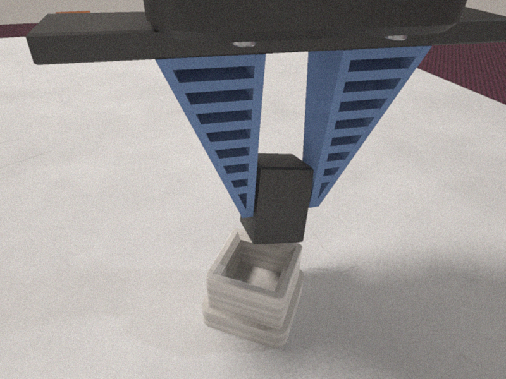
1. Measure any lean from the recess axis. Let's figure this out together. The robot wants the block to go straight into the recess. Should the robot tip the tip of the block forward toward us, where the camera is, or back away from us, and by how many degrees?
Back away from us, 15 degrees.

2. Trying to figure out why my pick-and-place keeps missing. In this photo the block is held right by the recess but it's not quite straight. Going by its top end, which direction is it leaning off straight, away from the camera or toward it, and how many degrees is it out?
Away from the camera, 15°

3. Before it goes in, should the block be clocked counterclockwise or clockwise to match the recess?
clockwise

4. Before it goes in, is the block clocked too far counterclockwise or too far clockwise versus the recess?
counterclockwise

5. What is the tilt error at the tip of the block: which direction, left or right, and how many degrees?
Left, 3°

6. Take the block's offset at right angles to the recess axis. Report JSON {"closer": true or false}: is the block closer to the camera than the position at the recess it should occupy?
{"closer": false}

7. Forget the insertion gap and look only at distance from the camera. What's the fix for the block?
Move it toward the camera.

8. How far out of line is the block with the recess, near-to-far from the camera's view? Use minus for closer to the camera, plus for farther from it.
+10 mm

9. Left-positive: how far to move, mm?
4 mm

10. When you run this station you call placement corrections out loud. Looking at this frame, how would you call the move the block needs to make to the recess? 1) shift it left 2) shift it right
1

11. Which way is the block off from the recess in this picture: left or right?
right
